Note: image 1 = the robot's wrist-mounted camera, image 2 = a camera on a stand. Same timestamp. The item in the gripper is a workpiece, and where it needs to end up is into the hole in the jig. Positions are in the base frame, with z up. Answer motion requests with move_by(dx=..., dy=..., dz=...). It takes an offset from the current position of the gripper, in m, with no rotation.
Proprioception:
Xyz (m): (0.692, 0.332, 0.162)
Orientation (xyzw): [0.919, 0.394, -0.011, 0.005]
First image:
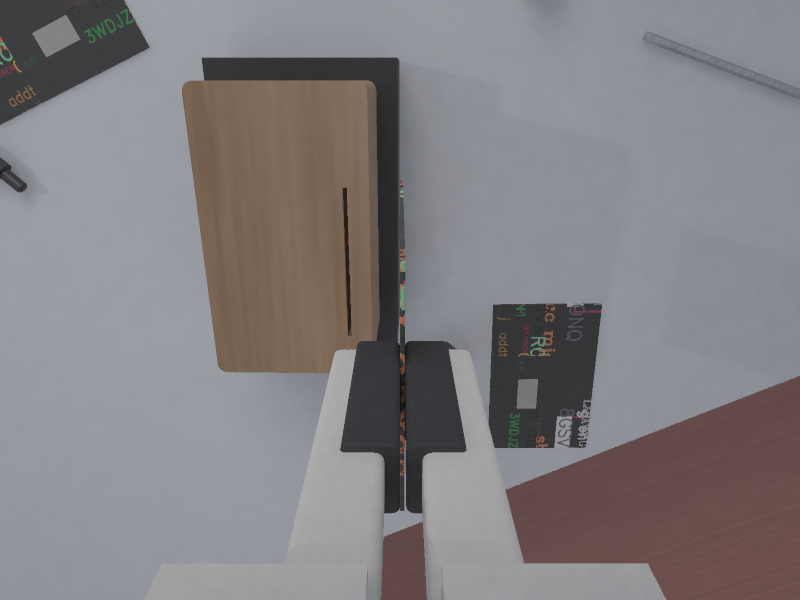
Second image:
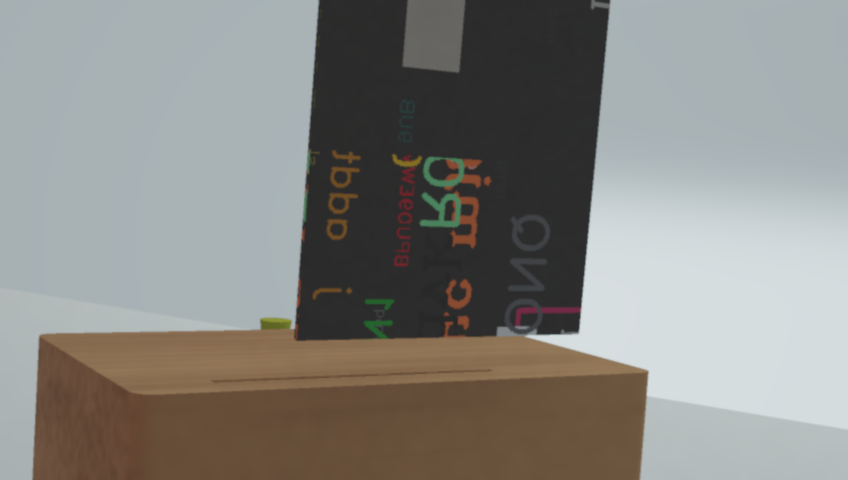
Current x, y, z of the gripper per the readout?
(0.692, 0.332, 0.162)
